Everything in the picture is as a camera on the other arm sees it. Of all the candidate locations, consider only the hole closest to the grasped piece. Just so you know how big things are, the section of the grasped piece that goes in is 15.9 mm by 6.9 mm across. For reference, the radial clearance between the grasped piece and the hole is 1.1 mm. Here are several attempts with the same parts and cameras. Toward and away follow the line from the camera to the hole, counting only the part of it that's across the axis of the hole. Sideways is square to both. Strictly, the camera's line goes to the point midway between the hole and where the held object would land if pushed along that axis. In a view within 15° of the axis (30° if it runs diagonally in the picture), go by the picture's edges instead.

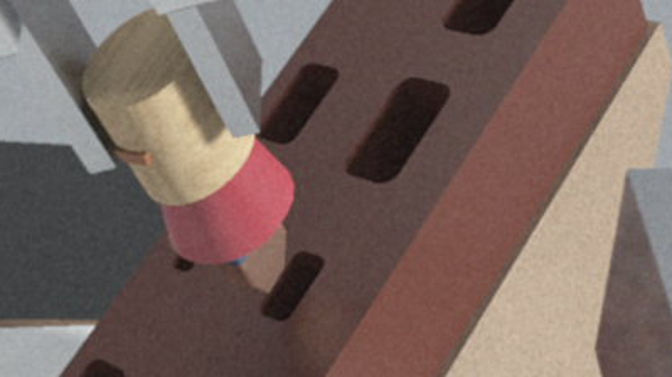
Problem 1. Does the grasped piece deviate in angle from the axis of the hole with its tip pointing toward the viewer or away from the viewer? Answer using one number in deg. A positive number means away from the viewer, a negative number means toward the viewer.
-0.7
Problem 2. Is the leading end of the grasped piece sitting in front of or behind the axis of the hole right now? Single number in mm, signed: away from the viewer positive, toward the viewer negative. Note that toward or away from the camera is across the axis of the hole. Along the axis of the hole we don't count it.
-1.6
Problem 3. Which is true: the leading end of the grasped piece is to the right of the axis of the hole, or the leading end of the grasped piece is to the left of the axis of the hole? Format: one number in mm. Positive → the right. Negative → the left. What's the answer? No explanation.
-2.9
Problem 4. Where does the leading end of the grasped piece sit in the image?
(270, 278)
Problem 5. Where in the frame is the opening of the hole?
(291, 285)
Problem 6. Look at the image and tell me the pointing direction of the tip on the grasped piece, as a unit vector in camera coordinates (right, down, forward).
[0.32, 0.62, 0.71]

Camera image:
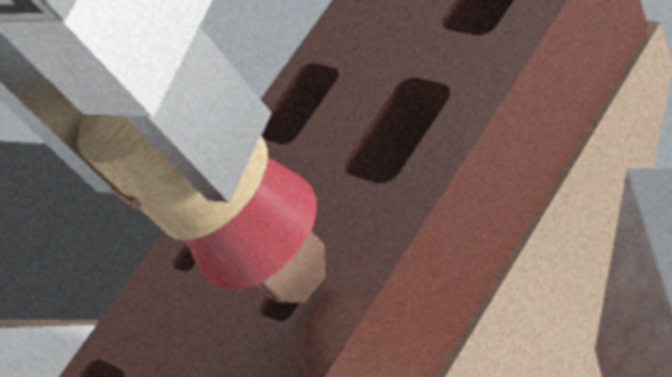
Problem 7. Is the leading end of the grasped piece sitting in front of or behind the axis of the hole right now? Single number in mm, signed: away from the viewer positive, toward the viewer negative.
-6.3
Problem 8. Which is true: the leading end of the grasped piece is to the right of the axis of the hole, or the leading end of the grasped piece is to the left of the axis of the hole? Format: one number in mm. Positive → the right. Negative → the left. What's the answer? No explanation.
3.1
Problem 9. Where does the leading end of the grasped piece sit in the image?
(309, 286)
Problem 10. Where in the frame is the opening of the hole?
(291, 285)
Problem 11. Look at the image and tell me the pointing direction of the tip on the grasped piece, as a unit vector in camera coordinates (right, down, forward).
[0.47, 0.52, 0.72]

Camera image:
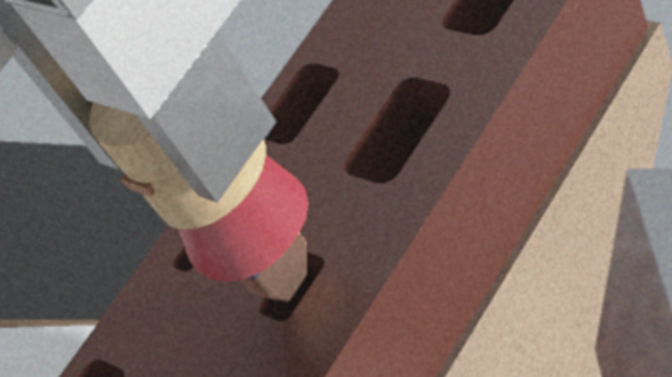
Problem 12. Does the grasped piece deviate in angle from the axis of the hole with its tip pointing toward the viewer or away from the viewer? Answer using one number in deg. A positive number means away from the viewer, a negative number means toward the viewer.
0.0
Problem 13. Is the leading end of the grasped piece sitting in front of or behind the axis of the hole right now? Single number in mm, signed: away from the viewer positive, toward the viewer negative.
0.0
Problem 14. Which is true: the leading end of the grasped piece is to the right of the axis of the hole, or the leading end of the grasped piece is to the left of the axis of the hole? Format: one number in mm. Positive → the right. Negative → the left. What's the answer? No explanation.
0.0
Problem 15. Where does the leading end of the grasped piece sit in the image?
(291, 285)
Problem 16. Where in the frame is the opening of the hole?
(291, 285)
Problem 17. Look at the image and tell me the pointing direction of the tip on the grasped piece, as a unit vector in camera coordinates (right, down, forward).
[0.38, 0.57, 0.73]
